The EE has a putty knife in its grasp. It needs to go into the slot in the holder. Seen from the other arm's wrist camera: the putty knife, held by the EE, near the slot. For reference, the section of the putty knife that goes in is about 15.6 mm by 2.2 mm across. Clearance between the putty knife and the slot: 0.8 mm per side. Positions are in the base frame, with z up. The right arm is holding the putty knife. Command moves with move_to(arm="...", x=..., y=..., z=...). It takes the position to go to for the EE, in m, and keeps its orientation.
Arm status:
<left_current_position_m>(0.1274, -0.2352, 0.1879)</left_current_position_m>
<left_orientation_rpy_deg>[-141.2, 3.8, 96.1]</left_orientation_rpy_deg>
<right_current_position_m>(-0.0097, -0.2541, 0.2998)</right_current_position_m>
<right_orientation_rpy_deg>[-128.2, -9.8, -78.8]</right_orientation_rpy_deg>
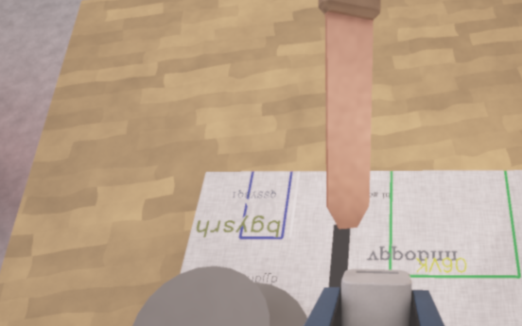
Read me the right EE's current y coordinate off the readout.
-0.2541
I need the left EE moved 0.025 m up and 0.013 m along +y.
move_to(arm="left", x=0.1274, y=-0.2222, z=0.2129)
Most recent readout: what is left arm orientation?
[-141.2, 3.8, 96.1]
